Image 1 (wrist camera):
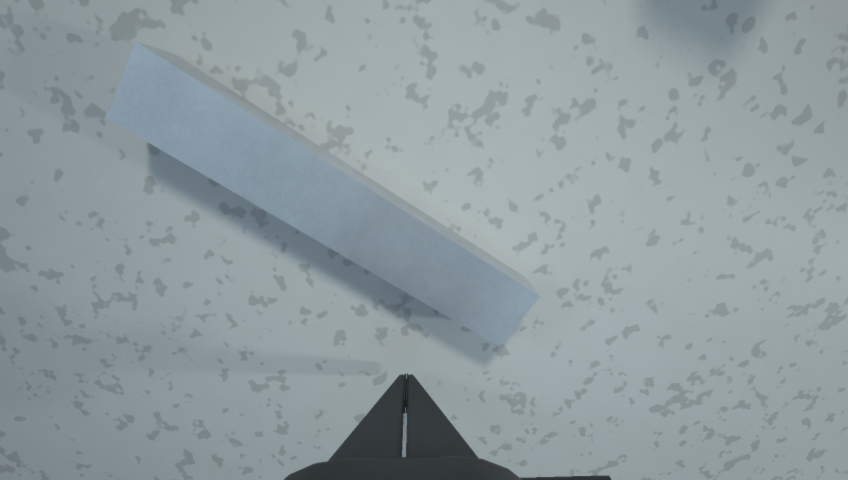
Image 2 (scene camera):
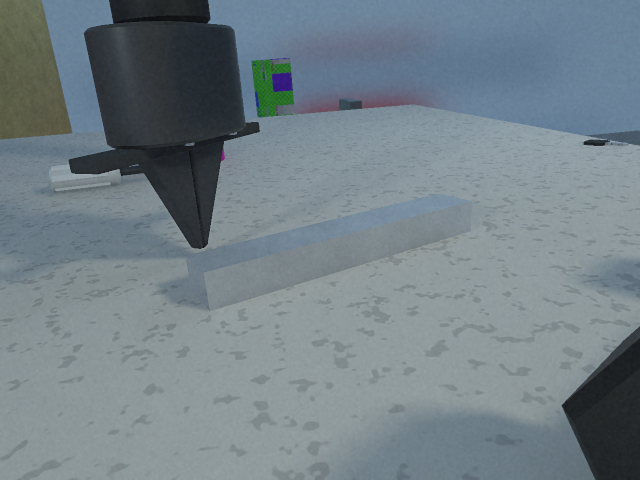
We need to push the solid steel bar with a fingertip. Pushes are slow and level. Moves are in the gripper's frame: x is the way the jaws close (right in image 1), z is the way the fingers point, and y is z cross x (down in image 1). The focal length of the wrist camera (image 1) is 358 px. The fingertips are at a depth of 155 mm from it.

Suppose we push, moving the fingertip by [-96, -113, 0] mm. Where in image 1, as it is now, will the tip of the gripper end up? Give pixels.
[112, 104]

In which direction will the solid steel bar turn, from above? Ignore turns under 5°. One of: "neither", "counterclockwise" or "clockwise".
neither

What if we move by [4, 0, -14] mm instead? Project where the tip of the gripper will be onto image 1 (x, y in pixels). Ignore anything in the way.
[416, 403]

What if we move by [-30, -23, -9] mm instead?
[326, 348]

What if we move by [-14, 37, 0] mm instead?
[377, 447]

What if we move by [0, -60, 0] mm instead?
[403, 248]
